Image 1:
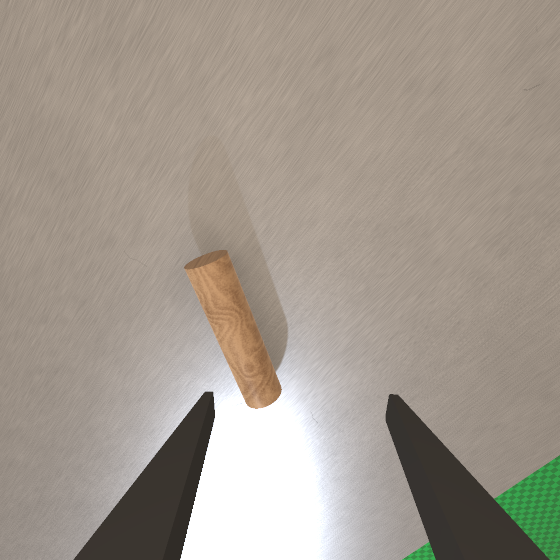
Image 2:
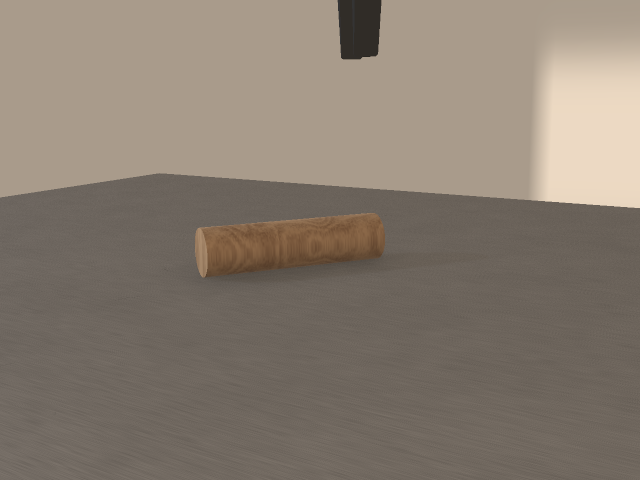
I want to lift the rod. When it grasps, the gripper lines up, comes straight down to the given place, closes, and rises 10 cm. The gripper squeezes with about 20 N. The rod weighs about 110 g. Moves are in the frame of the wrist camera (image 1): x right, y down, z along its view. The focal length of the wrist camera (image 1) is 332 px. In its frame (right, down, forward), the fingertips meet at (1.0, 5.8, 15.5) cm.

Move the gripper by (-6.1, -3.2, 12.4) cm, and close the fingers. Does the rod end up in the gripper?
No.

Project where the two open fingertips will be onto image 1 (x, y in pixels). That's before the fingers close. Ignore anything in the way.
(170, 310) and (266, 311)

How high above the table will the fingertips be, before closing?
3.8 cm

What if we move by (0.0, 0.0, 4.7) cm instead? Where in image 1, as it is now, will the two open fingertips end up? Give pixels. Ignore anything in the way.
(229, 374) and (362, 376)

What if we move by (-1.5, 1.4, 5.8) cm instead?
(209, 391) and (335, 393)

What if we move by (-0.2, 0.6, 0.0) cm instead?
(209, 415) and (382, 417)

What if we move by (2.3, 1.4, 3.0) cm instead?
(266, 408) and (411, 410)
